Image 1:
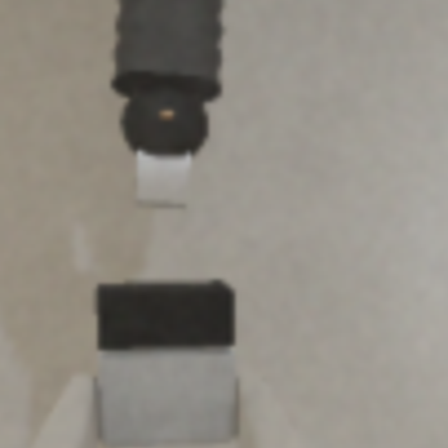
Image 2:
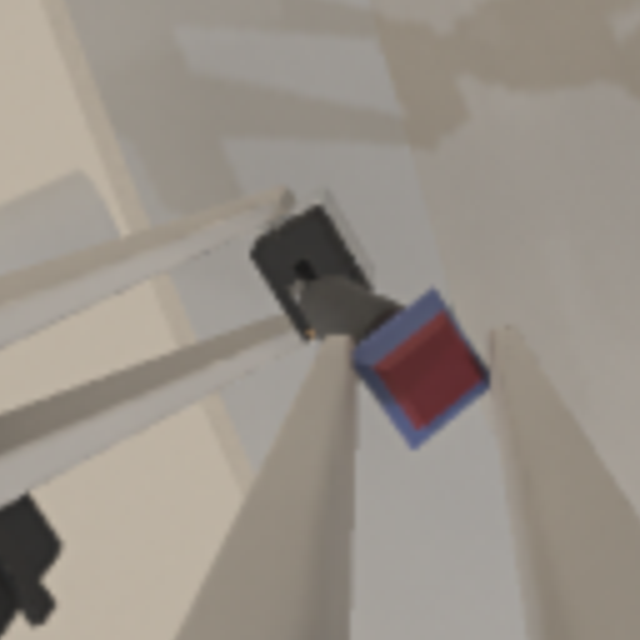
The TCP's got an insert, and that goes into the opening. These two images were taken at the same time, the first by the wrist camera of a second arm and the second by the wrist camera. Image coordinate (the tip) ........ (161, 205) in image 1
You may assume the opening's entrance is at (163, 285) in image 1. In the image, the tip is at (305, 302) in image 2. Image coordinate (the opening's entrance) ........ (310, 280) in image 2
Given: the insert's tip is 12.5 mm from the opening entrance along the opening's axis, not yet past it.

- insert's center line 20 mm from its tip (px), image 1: (166, 92)
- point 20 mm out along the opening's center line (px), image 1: (160, 156)
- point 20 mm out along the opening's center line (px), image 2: (301, 317)
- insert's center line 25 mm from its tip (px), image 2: (354, 331)
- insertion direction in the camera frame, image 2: [-0.03, -0.28, 0.96]
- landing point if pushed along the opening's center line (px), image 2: (311, 280)
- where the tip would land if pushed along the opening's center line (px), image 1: (163, 285)

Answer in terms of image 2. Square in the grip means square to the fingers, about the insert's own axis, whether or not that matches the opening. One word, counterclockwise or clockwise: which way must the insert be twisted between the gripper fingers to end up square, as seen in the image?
clockwise

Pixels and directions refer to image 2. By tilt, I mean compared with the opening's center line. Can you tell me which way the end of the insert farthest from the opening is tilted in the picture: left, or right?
Right

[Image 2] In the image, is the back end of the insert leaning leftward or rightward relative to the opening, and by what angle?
Rightward, 20°

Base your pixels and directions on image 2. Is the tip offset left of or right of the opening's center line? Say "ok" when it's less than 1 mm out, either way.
ok

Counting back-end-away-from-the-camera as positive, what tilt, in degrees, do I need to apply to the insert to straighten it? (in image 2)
14 degrees

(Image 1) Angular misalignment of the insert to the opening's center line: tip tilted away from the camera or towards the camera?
towards

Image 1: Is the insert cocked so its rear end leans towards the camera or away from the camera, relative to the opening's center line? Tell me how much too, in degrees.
24 deg away

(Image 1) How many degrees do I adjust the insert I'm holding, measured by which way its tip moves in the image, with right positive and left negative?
3°
